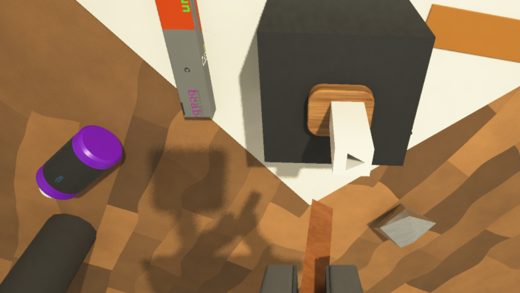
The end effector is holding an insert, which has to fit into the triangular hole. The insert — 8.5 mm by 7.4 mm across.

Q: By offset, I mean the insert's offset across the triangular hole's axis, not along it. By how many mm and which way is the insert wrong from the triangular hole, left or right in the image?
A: 14.0 mm left

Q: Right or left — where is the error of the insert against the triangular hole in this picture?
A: Left

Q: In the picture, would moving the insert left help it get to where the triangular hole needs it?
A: No

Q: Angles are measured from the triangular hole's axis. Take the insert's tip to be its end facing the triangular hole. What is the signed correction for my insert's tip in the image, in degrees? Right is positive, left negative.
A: -5°

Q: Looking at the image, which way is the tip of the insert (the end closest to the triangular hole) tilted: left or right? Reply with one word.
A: right

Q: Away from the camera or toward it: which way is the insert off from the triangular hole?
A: toward
